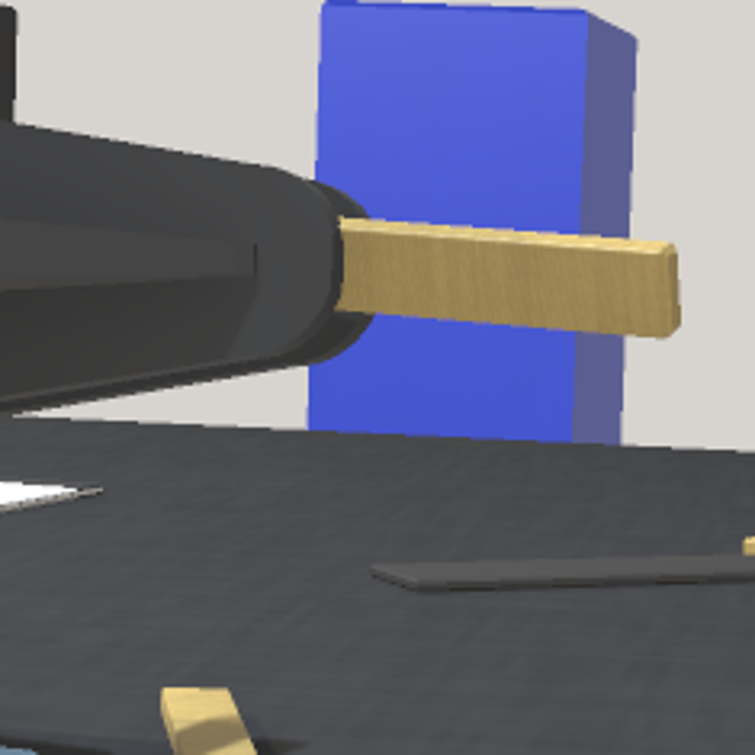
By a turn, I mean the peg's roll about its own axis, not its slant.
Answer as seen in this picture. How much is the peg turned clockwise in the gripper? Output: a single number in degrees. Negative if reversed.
-25

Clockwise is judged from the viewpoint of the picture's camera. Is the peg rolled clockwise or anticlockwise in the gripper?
Anticlockwise

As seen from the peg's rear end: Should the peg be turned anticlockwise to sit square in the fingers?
Yes
